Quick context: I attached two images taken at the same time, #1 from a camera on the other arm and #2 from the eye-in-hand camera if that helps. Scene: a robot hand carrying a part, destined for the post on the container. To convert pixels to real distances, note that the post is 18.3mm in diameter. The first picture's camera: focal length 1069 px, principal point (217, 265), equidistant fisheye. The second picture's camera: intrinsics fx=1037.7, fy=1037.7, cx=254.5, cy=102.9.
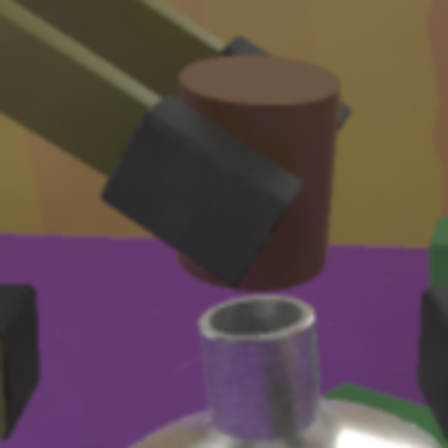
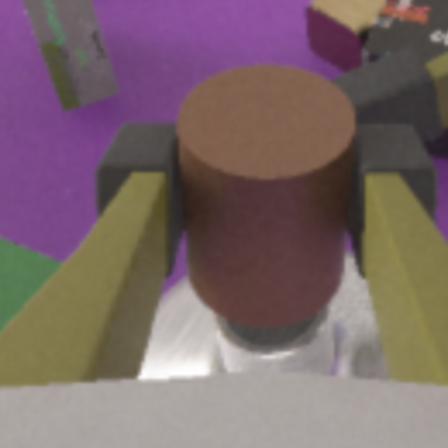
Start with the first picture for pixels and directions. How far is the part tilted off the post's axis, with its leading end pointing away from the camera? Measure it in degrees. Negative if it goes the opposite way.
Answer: +8.3
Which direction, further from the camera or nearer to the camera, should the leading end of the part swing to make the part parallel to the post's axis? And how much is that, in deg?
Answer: Nearer, 8.3°
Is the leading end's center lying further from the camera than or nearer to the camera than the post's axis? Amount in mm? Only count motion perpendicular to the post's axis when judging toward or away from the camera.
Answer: Nearer, 0.2 mm
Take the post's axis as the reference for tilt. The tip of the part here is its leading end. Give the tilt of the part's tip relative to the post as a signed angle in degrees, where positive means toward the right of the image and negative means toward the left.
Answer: -7.6°
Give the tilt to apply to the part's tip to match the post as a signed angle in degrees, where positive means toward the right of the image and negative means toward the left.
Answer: +7.6°
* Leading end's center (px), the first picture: (251, 256)
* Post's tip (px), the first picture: (255, 316)
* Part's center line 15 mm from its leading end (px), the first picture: (256, 166)
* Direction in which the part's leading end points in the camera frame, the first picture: [-0.03, 0.88, 0.46]
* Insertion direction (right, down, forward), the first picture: [0.10, 0.94, 0.33]
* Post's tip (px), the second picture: (270, 302)
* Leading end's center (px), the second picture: (265, 266)
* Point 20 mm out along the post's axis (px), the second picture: (258, 230)
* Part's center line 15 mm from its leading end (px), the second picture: (265, 192)
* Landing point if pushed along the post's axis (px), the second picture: (271, 300)
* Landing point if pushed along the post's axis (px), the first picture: (257, 316)
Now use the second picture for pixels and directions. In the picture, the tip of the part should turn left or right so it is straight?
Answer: right
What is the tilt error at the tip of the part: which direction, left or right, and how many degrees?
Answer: Left, 6.7°
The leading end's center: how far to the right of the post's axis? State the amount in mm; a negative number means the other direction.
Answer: +0.2
